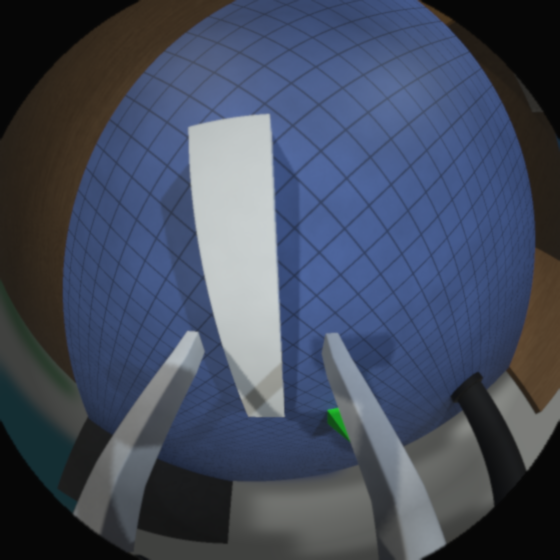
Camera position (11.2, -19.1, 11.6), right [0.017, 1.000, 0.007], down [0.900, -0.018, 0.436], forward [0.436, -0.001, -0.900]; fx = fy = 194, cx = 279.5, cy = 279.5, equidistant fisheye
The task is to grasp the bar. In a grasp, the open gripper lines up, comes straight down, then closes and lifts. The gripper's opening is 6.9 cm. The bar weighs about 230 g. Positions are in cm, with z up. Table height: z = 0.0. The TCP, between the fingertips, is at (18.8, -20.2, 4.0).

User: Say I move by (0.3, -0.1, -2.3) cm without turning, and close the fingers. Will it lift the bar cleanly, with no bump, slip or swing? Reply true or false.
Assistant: true

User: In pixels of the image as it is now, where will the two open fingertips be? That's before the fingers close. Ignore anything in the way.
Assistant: (212, 322) and (315, 322)
